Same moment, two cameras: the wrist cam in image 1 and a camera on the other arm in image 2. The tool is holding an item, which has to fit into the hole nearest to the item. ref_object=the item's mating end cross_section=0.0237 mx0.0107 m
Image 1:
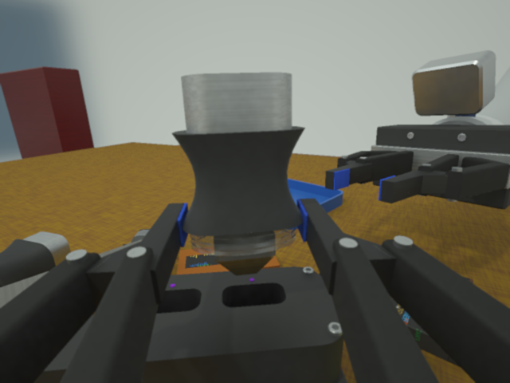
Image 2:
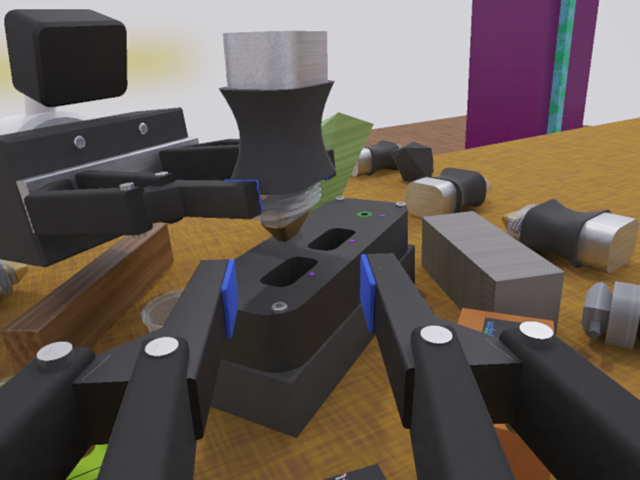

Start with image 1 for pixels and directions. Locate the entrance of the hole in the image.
(253, 294)
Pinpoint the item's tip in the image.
(246, 271)
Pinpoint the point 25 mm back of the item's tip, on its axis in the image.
(243, 213)
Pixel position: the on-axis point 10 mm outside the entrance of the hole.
(253, 274)
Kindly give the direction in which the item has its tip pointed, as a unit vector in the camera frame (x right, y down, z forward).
[0.04, 0.96, 0.28]
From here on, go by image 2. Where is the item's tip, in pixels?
(287, 237)
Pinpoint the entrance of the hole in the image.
(290, 270)
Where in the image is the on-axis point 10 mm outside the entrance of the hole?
(287, 247)
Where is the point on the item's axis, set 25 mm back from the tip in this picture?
(284, 173)
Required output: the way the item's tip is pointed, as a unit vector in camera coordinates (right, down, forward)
[0.02, 0.93, 0.37]
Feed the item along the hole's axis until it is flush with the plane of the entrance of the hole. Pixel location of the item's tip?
(290, 267)
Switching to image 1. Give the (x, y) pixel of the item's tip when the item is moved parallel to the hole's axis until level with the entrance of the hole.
(246, 297)
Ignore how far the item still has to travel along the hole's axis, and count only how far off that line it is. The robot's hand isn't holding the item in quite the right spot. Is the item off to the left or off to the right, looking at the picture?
It's off to the left.
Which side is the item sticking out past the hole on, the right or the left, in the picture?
left
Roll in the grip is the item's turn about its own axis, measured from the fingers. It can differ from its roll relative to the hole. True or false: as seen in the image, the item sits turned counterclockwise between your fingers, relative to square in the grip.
True
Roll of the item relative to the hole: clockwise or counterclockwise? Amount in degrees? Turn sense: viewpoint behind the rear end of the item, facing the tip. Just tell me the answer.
2 degrees counterclockwise
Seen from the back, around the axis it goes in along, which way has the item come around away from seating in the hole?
Counterclockwise
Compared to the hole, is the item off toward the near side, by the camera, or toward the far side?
Toward the near side, 1.9 mm.
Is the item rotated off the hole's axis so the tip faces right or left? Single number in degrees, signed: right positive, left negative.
1
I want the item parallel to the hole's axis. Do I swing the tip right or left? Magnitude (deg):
1 degree left
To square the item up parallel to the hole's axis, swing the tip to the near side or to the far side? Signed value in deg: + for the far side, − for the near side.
2
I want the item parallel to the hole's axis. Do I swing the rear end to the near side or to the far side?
Near side
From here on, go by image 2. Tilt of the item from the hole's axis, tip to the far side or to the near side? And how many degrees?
1 degree to the far side
